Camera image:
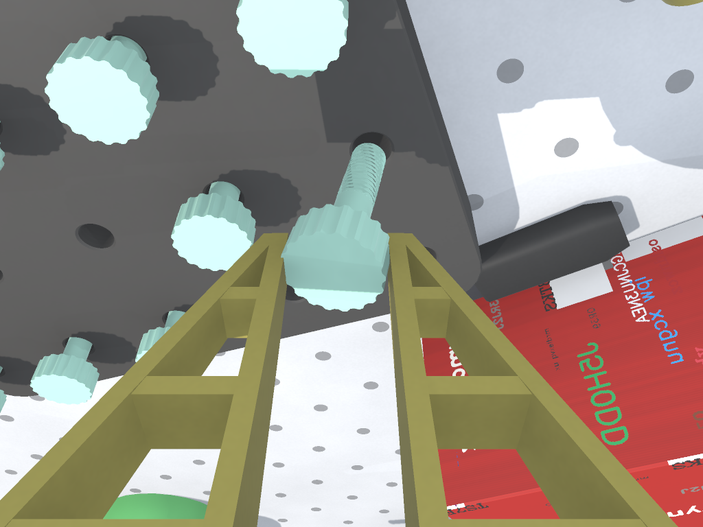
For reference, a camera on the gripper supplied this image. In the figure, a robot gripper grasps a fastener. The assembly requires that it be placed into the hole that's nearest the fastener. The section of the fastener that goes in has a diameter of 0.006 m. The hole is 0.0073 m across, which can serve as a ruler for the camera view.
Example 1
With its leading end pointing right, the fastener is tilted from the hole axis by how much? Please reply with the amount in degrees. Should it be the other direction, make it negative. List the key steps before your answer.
Leading end at (369, 157)
20 mm back along its center line: (346, 230)
If it were straight, that would be at (371, 240)
The difference has a component of 24.5 px left
At about 6.87 px/mm, that's 24.5 / 6.87 = 3.6 mm
Its back end leans asin(3.6 / 20) = 10° that way, so its leading end points right
So: +10
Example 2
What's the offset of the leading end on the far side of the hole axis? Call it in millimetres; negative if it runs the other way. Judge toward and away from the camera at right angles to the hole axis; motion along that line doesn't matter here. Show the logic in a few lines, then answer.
Leading end at (369, 157), hole at (371, 150)
Gap along the axis ≈ 6.0 mm
Pushed straight in, it lands at (368, 136)
Its miss has a component of 13.9 px to the near side
Scale that way ≈ 4.65 px/mm
Offset = 13.9 / 4.65 = 3.0 mm
So: -3.0
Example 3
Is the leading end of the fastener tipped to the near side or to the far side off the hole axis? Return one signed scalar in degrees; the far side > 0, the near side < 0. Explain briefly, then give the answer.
Leading end at (369, 157)
20 mm back along its center line: (346, 230)
If it were straight, that would be at (371, 240)
The difference has a component of 8.7 px to the near side
At about 4.92 px/mm, that's 8.7 / 4.92 = 1.8 mm
Its back end leans asin(1.8 / 20) = 5° that way, so its leading end points to the far side
So: +5
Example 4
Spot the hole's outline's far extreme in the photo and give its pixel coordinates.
(372, 166)
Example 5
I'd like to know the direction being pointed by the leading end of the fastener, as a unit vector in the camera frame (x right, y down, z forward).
[0.19, -0.66, 0.72]
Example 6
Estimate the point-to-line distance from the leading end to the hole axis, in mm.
3.0 mm
